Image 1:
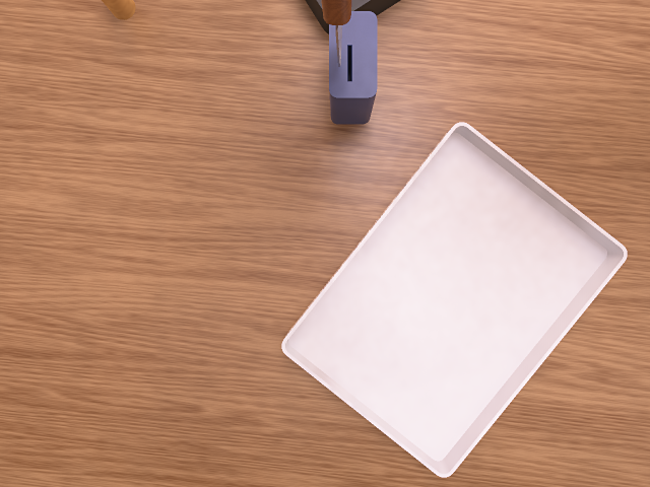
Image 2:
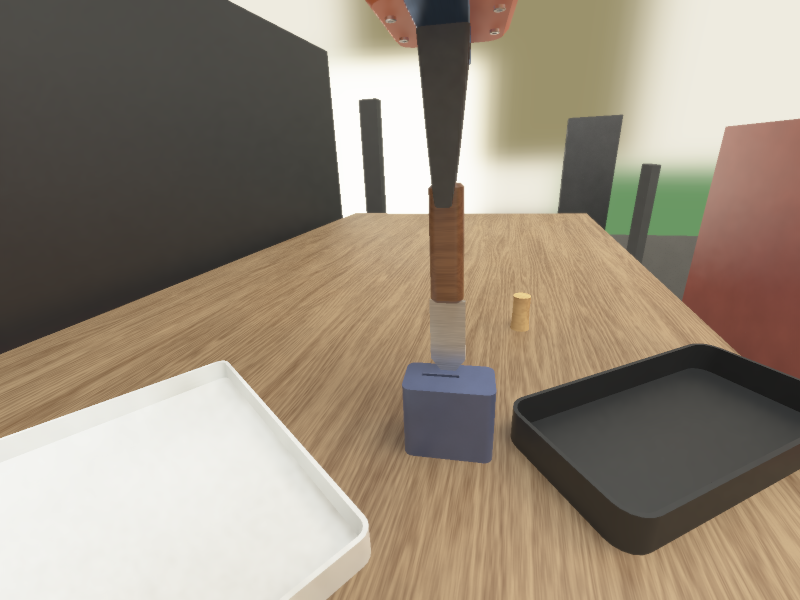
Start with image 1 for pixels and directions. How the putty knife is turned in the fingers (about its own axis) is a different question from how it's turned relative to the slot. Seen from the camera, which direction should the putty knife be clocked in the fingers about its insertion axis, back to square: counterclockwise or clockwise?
counterclockwise

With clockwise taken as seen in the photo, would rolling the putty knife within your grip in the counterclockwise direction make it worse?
No

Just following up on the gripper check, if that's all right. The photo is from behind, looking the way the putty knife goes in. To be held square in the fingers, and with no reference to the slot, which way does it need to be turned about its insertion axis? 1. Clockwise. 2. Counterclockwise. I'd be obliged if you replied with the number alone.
2

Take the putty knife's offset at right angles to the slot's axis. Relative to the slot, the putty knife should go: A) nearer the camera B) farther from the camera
A

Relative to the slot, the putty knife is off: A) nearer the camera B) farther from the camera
B

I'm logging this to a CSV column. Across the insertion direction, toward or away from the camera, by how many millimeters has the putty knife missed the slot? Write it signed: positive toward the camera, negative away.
-4

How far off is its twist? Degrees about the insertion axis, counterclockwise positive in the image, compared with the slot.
-3.4

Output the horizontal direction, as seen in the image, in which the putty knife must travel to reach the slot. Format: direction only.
right

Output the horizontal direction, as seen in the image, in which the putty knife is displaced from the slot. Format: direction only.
left

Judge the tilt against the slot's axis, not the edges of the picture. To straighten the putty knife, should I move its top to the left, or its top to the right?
Top to the right

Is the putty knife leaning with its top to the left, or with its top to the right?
Top to the left

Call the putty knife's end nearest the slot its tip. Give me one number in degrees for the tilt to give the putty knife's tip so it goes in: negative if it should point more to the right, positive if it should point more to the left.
+2.1°
